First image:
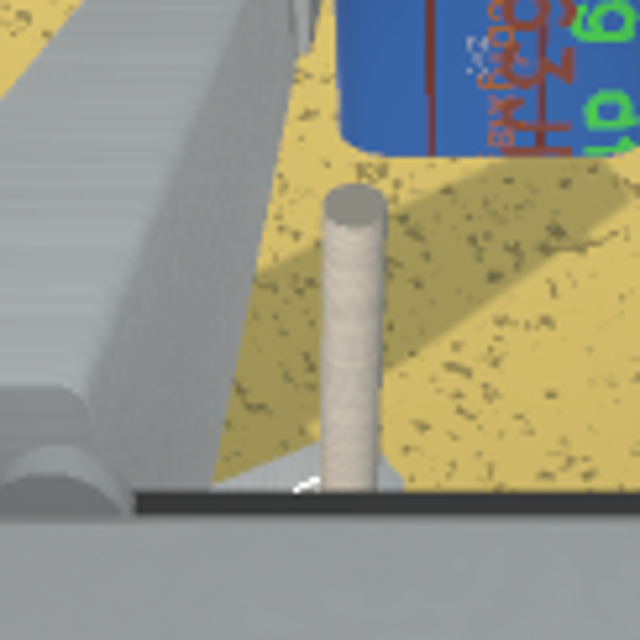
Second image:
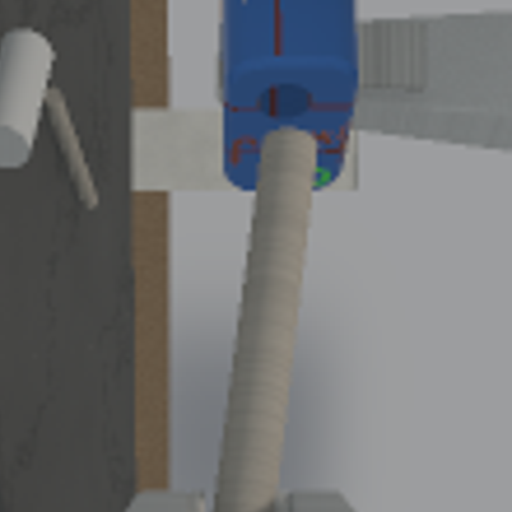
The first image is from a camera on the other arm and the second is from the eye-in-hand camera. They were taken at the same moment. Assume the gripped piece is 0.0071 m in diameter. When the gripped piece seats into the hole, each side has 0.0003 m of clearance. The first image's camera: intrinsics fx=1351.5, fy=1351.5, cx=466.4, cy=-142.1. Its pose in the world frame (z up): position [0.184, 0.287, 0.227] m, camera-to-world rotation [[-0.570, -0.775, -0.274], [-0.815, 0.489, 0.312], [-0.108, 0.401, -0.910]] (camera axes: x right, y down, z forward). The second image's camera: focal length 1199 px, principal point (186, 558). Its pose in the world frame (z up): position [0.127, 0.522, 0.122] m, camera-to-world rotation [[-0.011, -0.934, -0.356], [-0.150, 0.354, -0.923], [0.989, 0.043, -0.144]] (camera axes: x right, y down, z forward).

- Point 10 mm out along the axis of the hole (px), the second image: (286, 167)
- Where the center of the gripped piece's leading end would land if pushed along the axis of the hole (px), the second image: (287, 68)
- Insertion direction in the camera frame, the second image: [0.00, -0.97, 0.24]
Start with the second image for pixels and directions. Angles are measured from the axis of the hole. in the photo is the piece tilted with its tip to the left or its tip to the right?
right
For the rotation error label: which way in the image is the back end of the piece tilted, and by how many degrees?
Left, 7°
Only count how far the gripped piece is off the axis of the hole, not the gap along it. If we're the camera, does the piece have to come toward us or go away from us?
away from us
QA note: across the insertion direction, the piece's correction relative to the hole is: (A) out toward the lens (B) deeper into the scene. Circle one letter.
B
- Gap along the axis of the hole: 1.1 cm
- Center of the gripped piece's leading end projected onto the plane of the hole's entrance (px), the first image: (352, 111)
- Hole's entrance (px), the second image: (285, 101)
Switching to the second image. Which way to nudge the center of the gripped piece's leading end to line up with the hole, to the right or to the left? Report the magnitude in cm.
0.0 cm
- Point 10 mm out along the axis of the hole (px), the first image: (421, 194)
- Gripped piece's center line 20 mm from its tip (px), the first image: (352, 340)
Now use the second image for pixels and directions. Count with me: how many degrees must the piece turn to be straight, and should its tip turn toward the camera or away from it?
4 degrees, toward the camera.
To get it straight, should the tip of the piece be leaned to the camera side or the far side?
Lean it 4° to the camera side.
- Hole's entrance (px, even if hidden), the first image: (420, 112)
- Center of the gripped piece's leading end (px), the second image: (289, 146)
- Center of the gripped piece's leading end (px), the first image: (355, 204)
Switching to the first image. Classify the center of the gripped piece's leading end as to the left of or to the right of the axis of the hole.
Left
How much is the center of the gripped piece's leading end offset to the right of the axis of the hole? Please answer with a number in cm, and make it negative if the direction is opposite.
-0.7
